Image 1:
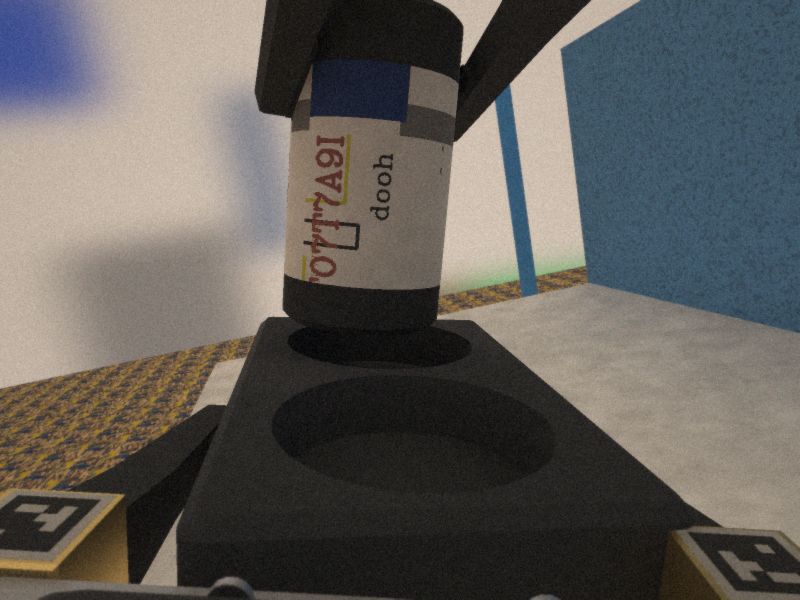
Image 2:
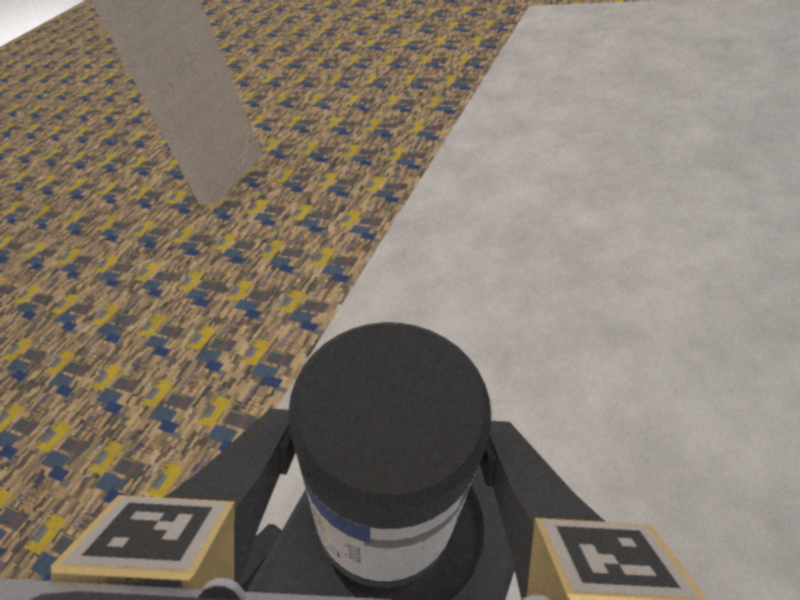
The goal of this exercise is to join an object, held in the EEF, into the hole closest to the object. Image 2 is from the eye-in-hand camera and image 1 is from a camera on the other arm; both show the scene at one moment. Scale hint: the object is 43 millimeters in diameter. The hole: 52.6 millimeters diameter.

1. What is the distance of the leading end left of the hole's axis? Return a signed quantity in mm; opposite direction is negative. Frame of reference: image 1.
6.0
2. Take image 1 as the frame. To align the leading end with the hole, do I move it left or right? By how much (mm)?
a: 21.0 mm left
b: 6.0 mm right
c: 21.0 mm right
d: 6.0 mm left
b
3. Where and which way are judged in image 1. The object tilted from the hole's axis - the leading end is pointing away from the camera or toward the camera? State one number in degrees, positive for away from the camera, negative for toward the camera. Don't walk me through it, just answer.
-1
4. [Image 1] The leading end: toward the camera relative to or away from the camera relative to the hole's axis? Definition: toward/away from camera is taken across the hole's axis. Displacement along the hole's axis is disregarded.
Toward
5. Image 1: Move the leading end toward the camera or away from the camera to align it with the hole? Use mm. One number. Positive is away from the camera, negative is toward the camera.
2.6
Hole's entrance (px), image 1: [380, 340]
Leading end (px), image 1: [359, 318]
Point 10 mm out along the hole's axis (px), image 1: [381, 306]
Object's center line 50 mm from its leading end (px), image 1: [372, 134]
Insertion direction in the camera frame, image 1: [-0.05, 0.98, 0.18]
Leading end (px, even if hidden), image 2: [384, 514]
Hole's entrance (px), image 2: [404, 524]
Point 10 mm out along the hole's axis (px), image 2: [404, 514]
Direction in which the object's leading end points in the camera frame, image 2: [-0.03, 0.61, 0.79]
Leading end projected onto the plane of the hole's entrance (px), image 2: [384, 521]
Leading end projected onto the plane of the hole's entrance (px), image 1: [359, 342]
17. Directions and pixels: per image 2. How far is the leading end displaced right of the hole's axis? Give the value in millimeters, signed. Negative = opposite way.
-6.5
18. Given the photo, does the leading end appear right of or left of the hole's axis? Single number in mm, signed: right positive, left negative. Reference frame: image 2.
-6.5
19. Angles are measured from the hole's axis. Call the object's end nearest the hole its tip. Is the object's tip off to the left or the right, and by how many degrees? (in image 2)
The left, 2°
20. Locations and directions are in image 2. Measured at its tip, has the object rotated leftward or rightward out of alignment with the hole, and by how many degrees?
Leftward, 2°
